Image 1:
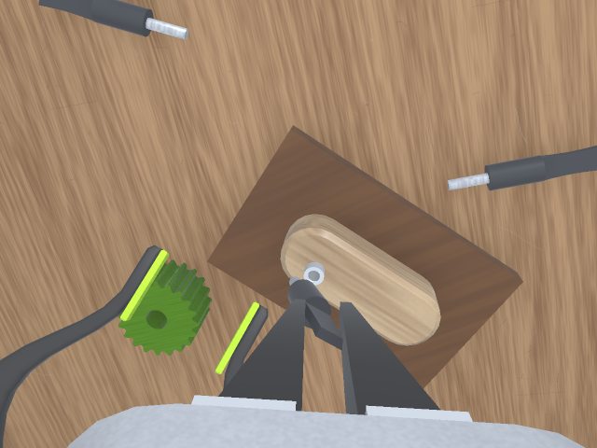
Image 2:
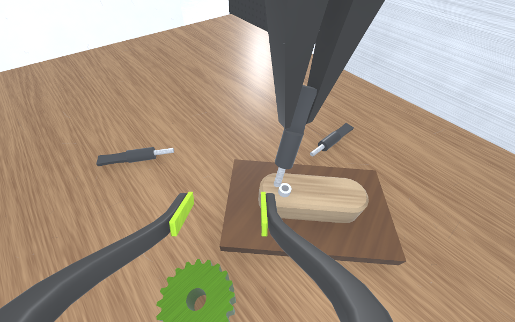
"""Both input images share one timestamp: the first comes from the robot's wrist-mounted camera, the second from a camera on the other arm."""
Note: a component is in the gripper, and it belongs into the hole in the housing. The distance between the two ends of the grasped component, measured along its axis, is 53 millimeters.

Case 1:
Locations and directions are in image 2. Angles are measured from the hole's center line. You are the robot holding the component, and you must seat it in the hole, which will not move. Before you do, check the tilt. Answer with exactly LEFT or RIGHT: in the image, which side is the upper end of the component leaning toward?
RIGHT
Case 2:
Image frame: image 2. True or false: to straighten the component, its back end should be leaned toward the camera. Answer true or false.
true
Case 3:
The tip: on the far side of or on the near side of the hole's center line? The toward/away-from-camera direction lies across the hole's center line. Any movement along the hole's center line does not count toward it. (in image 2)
Near side
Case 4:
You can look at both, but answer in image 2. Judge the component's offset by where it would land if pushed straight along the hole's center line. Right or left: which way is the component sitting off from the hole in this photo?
left
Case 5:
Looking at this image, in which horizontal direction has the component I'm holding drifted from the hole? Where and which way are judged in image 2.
To the left.
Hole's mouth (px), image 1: (313, 276)
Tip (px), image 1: (294, 281)
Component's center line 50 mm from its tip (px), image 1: (329, 335)
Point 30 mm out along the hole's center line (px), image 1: (305, 320)
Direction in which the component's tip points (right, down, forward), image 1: [-0.18, -0.16, 0.97]
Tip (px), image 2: (276, 185)
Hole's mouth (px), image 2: (285, 188)
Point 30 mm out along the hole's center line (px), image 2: (294, 153)
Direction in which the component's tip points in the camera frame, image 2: [-0.20, 0.82, 0.53]
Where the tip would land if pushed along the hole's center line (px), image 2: (275, 191)
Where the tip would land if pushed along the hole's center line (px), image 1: (296, 273)
